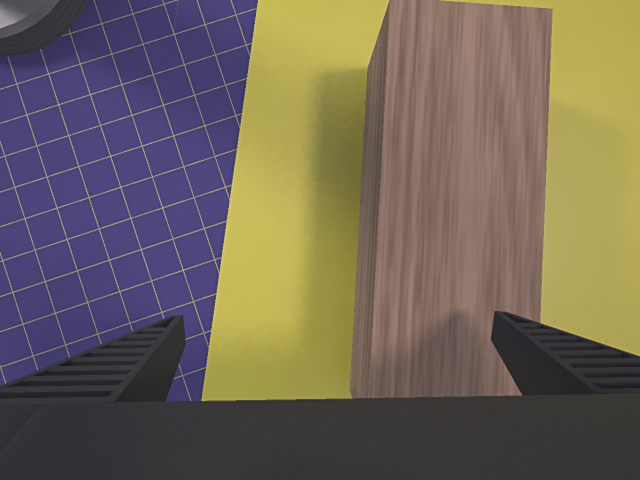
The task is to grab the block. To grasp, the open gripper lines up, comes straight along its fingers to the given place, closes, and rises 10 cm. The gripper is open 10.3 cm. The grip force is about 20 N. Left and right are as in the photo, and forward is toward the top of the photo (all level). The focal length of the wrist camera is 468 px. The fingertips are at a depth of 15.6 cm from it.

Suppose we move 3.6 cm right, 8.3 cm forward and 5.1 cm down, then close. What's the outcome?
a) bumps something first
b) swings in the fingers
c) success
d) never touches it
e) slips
c

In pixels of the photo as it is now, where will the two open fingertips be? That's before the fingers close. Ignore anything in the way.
(296, 125) and (523, 125)

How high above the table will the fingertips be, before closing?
3.4 cm

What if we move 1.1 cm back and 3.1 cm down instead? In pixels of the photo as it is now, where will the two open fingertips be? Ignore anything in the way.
(204, 345) and (462, 342)

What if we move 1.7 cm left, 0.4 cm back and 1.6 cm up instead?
(111, 350) and (458, 345)

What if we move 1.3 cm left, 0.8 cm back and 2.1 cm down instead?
(165, 341) and (438, 338)

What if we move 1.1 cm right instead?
(216, 329) and (523, 325)
